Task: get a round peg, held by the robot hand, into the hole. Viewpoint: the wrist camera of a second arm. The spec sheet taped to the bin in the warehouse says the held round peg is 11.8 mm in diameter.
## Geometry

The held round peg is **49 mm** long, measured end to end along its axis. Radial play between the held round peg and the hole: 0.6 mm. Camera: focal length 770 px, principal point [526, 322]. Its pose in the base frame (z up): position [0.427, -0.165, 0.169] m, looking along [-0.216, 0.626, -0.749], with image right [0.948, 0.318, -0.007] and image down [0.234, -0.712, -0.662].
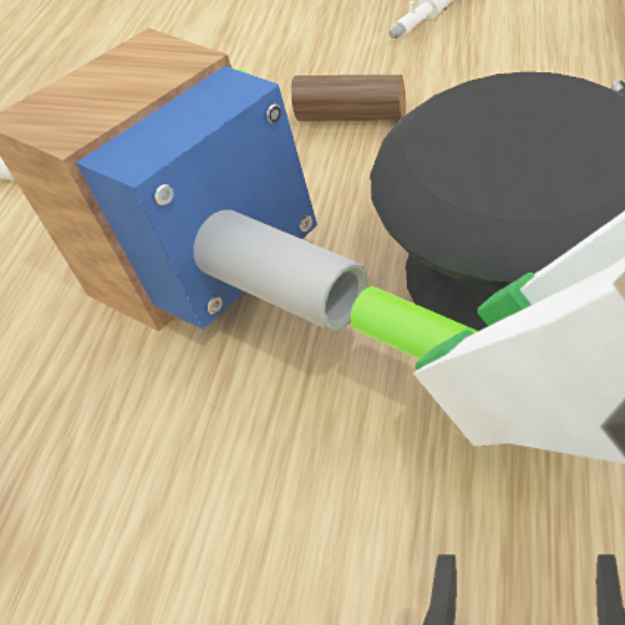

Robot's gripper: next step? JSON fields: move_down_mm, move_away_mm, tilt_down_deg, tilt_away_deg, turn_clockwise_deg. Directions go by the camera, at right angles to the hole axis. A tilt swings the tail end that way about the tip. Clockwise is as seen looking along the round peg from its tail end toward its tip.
{"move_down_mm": -0.6, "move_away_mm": -2.4, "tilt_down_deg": 0, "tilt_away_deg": 0, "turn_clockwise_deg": 0}
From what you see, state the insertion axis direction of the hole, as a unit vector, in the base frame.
[-0.98, 0.18, 0.00]
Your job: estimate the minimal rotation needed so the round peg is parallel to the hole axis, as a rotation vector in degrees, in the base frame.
[0, 0, 0]
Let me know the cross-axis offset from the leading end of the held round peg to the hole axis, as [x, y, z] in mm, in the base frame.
[-0.2, -0.9, 2.4]
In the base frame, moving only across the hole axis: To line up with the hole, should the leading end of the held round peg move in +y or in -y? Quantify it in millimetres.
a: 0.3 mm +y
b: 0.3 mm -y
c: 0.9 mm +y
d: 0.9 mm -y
d
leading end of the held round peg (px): [365, 308]
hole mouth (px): [346, 297]
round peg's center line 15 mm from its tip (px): [415, 330]
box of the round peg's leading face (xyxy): [350, 286, 380, 330]
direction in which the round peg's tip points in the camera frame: [-0.87, -0.36, 0.33]
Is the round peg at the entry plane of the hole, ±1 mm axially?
no
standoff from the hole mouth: 4.9 mm
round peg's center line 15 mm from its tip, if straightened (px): [415, 330]
